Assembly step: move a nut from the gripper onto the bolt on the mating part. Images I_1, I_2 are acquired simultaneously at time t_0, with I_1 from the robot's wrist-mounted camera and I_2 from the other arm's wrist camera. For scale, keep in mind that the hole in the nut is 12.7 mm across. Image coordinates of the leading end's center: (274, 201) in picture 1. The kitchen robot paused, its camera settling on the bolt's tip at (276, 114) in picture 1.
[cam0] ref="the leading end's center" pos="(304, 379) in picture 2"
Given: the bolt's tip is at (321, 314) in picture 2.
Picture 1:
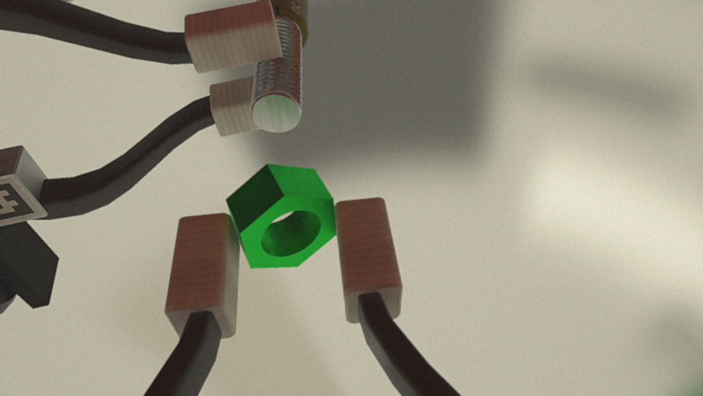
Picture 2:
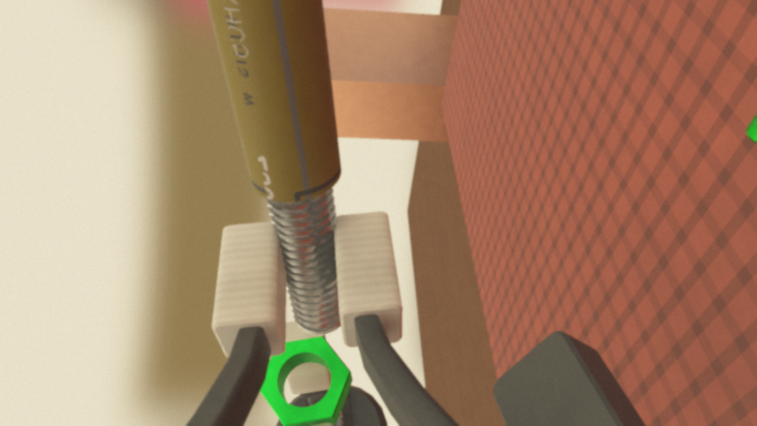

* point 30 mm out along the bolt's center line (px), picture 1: (270, 211)
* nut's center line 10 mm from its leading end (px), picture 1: (291, 233)
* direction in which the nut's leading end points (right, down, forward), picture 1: [-0.43, -0.64, 0.63]
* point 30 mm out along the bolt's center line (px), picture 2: (335, 393)
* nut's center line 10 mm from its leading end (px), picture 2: (309, 387)
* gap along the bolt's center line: 21.2 mm
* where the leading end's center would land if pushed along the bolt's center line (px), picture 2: (290, 320)
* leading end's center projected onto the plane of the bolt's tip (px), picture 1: (277, 136)
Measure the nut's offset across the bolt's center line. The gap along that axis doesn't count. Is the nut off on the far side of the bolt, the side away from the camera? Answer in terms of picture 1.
Yes
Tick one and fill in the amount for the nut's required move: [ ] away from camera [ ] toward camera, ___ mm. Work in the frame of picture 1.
Toward camera, 6.6 mm
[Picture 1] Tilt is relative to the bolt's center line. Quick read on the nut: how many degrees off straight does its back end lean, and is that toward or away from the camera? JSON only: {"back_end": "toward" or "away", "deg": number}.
{"back_end": "toward", "deg": 5.2}
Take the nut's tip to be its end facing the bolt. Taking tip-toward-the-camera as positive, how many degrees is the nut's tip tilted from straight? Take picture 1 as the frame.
-5.2 degrees
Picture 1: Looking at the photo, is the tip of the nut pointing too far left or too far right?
It's pointing too far left.
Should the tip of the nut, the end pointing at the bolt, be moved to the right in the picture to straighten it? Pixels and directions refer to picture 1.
Yes
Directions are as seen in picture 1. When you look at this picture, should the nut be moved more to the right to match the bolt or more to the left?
left
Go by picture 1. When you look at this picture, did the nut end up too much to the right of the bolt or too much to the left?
right
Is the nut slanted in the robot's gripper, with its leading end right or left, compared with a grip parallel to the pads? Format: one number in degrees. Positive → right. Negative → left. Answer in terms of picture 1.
-19.5
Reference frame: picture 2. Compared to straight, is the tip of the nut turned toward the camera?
Yes
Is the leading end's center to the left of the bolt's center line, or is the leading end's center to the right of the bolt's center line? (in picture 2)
left
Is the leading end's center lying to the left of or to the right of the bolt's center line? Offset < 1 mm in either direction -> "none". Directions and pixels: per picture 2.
left
